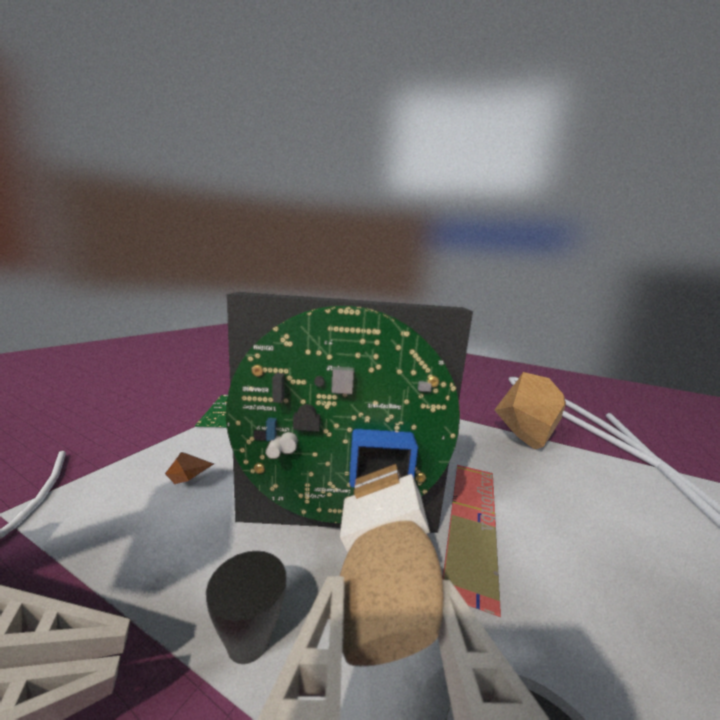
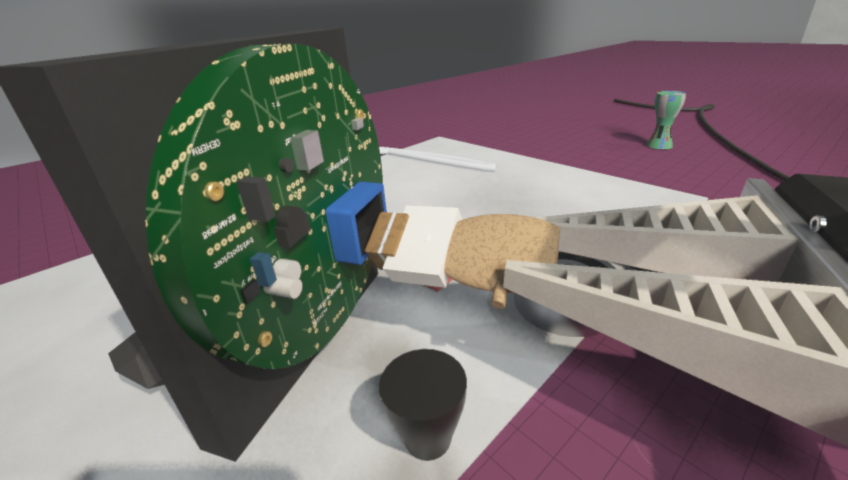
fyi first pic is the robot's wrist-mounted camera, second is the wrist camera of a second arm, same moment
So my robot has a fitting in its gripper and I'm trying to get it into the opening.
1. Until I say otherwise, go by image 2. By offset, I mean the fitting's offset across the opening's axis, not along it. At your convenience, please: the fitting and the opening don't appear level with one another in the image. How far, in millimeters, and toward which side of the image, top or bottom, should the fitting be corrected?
Toward the top, 6 mm

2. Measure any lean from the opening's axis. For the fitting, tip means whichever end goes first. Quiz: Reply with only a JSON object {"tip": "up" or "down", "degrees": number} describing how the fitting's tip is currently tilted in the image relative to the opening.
{"tip": "down", "degrees": 2}

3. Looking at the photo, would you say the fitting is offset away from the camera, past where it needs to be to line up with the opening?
Yes

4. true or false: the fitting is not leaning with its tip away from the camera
false

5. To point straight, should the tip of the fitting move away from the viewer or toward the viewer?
toward

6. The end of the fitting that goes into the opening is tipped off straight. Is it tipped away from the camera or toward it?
away

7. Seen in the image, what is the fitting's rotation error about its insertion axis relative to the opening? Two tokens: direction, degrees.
anticlockwise 27

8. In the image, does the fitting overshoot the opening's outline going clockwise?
No.

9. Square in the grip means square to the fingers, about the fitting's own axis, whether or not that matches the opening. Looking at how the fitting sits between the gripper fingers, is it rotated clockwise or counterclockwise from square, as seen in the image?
Counterclockwise
